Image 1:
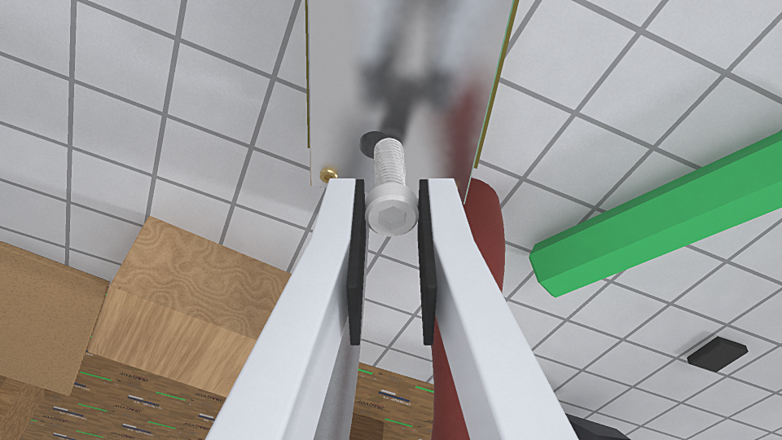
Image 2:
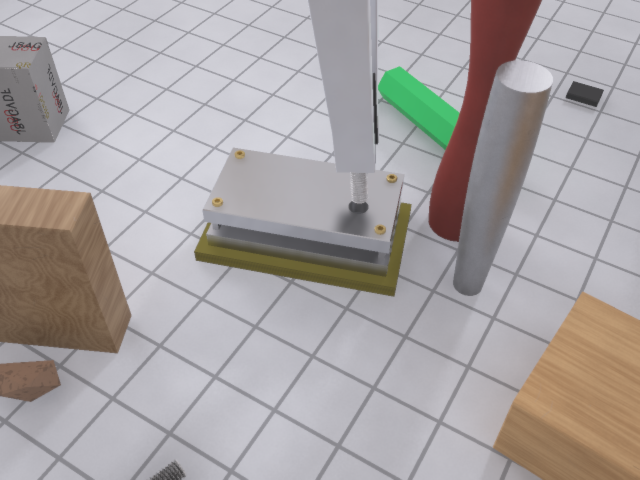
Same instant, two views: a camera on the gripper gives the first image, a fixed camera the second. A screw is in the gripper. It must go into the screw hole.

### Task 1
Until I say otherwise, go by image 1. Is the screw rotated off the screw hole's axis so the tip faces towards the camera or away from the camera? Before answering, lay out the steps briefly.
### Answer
Tip at (388, 150)
20 mm back along its center line: (390, 195)
If it were straight, that would be at (381, 200)
The difference has a component of 5.8 px towards the camera
At about 3.09 px/mm, that's 5.8 / 3.09 = 1.9 mm
Its rear end leans asin(1.9 / 20) = 5° that way, so its tip points away from the camera
Final answer: Away
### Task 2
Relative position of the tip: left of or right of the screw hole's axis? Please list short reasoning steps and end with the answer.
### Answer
Tip at (388, 150), screw hole at (376, 145)
Gap along the axis ≈ 1.6 mm
Pushed straight in, it lands at (389, 146)
Its miss has a component of 13.2 px right
Scale that way ≈ 3.73 px/mm
Offset = 13.2 / 3.73 = 3.5 mm
Final answer: Right
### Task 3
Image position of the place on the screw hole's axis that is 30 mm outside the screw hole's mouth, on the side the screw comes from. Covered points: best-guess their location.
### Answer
(362, 223)
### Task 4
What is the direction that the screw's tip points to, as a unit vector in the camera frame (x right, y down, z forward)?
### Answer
[-0.03, -0.64, 0.77]
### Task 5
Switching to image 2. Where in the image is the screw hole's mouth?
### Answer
(358, 206)
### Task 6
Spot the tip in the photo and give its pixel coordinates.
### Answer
(359, 198)
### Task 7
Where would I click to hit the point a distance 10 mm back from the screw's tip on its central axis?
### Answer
(359, 181)
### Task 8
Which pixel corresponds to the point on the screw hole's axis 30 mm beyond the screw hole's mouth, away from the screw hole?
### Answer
(362, 156)
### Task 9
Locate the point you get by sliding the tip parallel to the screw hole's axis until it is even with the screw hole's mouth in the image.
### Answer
(359, 201)
